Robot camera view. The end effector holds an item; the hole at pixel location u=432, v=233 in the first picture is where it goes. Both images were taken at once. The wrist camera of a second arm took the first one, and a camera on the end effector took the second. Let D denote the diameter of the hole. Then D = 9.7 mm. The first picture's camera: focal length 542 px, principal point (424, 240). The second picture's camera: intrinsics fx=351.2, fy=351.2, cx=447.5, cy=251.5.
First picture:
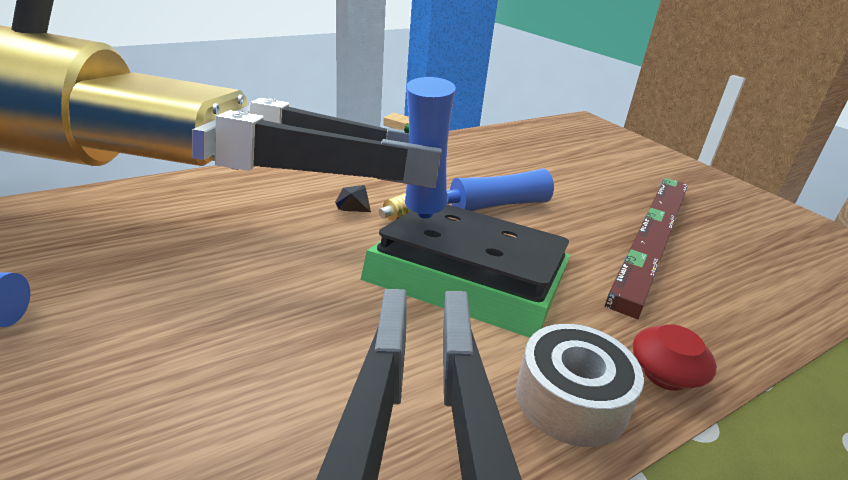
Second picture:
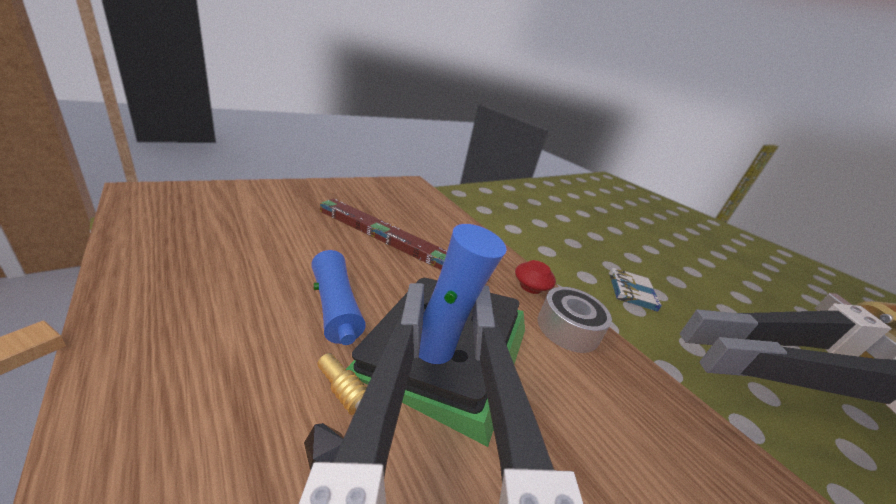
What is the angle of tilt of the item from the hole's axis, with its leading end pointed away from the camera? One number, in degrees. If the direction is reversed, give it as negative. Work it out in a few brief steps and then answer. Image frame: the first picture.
If it were straight, the item would be seen about 71° from end-on
It's seen about 54° from end-on
Its rear end leans 71 - 54 = 17° nearer to the camera, so its leading end points further from the camera
So: 17

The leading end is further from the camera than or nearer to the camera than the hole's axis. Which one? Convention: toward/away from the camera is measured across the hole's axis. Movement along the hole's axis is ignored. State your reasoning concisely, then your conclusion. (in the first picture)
The first picture: leading end at (425, 214), hole at (432, 233)
The second picture: leading end at (427, 355), hole at (459, 356)
Let g be the gap along the axis, d the offset away from the first picture's camera, and s the offset to the right in the first picture
s ≈ -5.5 mm
In the first picture it looks 10.0 mm out along the axis: 0.93 g + 0.36 d = 10.0
In the second picture it looks -16.4 mm across the axis (right is positive): -1.0 d - 0.01 s = -16.4
Solving: g = 4.4 mm, d = 16.5 mm
So: further

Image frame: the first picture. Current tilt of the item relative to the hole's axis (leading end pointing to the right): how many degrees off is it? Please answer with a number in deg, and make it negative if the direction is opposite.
6

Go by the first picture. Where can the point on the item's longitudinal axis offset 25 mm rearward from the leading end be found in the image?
(426, 176)

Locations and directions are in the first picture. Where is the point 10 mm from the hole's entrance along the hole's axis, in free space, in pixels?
(435, 216)

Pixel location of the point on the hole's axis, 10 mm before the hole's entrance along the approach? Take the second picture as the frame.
(460, 341)

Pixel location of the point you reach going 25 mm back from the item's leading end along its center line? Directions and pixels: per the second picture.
(442, 322)

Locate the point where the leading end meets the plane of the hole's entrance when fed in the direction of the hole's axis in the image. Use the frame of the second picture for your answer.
(427, 361)

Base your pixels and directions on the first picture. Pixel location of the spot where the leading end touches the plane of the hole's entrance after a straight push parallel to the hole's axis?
(424, 221)

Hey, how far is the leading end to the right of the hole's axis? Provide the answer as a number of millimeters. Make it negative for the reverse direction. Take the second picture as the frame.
-16.7

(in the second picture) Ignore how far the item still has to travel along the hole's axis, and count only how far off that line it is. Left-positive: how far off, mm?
16.7 mm

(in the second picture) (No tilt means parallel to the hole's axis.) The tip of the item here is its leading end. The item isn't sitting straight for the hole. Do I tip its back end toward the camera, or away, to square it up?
Away

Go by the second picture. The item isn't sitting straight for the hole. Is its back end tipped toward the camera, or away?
Toward
